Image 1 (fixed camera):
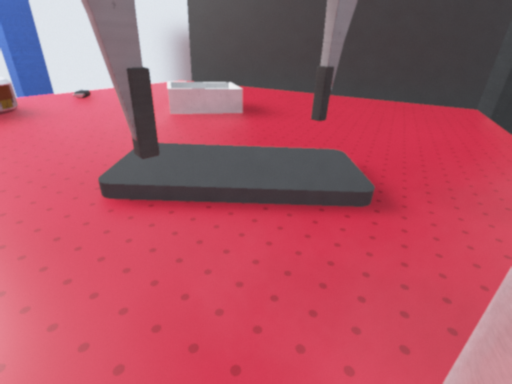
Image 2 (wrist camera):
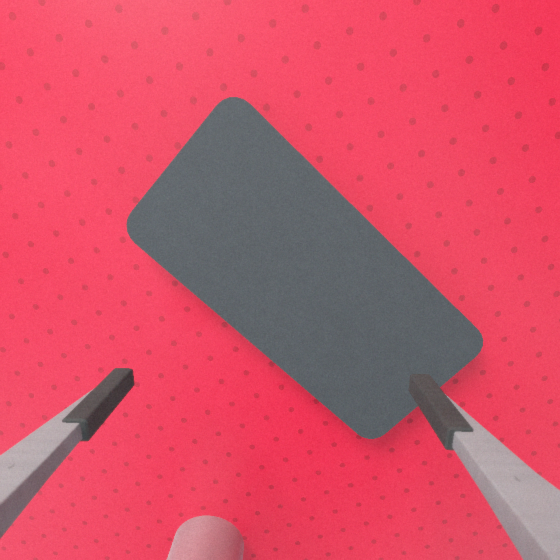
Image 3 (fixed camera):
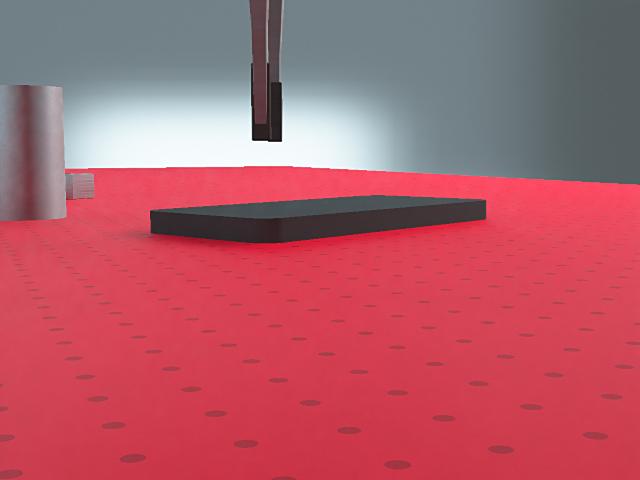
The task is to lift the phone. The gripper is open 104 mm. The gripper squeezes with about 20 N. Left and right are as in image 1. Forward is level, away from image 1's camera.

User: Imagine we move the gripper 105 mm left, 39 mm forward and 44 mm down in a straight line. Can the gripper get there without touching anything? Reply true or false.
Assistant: false
